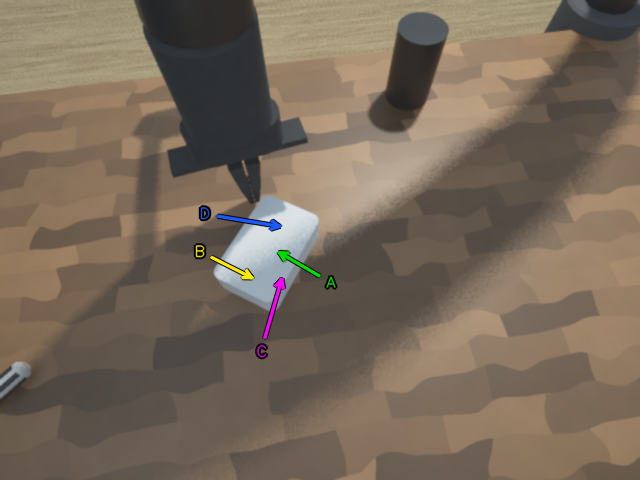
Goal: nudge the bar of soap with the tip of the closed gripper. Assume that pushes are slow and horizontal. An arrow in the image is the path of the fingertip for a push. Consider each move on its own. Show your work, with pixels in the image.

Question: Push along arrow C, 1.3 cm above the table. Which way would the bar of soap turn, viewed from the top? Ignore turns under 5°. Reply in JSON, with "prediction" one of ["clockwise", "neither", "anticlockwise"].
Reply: Center of mass: (269, 251)
Path: (264, 337) to (281, 279)
Looking along the push, its line passes 1.6 cm right of the center of mass.
Pushing on the right turns it counterclockwise.
Answer: {"prediction": "anticlockwise"}

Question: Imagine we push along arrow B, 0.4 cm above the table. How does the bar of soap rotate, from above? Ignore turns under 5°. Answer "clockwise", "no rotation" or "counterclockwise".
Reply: Center of mass: (269, 251)
Path: (211, 257) to (251, 277)
Looking along the push, its line passes 2.4 cm right of the center of mass.
Pushing on the right turns it counterclockwise.
Answer: counterclockwise
